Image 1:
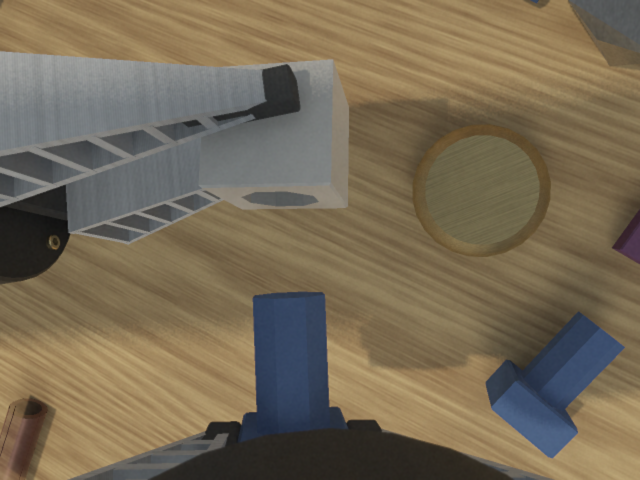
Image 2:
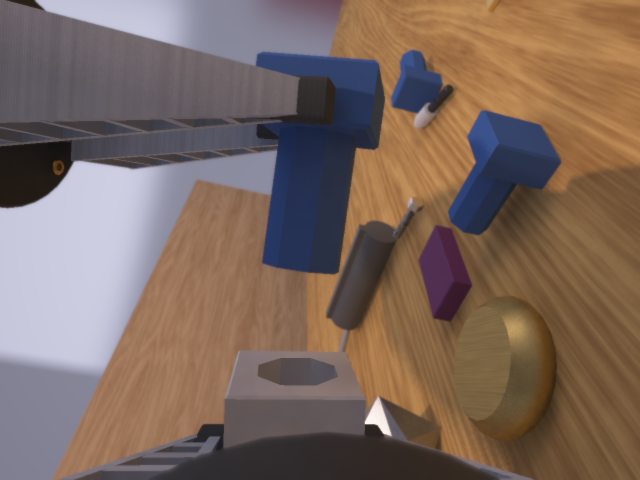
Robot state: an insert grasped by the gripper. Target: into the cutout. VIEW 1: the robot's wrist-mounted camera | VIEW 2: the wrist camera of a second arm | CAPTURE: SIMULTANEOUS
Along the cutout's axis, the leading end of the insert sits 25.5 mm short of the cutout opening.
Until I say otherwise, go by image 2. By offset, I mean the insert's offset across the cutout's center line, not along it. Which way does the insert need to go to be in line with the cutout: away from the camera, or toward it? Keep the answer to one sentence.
It needs to go toward the camera.
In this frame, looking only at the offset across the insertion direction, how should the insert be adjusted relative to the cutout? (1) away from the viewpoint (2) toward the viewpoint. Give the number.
2
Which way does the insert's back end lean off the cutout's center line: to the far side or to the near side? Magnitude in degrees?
far side, 3°
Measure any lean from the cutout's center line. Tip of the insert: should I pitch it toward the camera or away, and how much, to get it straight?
Away, 3°
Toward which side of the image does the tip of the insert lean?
Left
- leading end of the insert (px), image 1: (288, 294)
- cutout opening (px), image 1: (280, 199)
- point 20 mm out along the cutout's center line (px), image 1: (278, 273)
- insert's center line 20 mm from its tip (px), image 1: (291, 371)
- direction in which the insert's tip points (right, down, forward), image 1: [-0.04, -1.00, 0.04]
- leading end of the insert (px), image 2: (301, 267)
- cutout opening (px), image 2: (297, 370)
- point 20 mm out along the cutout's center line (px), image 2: (300, 291)
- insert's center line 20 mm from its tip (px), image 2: (311, 189)
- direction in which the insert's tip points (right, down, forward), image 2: [-0.14, 0.99, 0.02]
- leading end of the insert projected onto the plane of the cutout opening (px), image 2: (297, 366)
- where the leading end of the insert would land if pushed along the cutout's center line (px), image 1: (291, 199)
